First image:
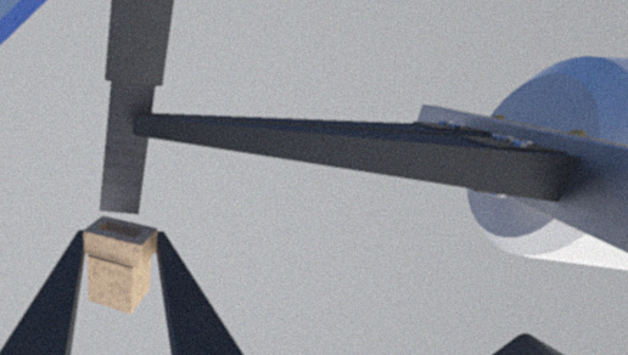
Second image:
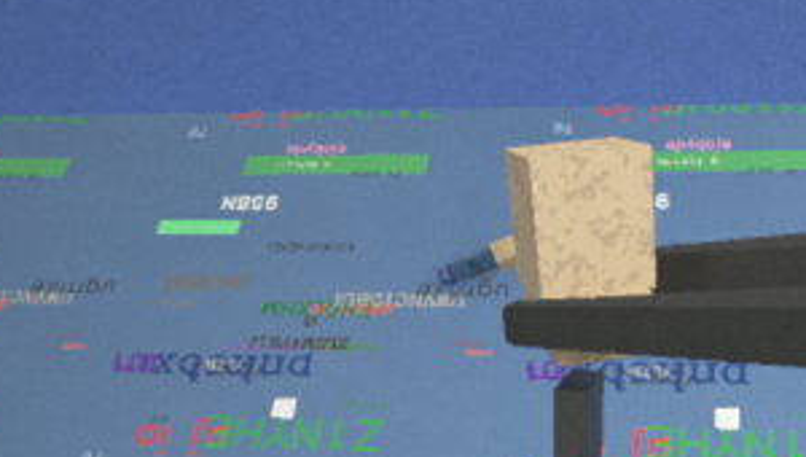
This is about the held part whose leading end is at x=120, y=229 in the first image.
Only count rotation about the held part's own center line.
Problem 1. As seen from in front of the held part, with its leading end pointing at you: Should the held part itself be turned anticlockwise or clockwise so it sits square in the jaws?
anticlockwise
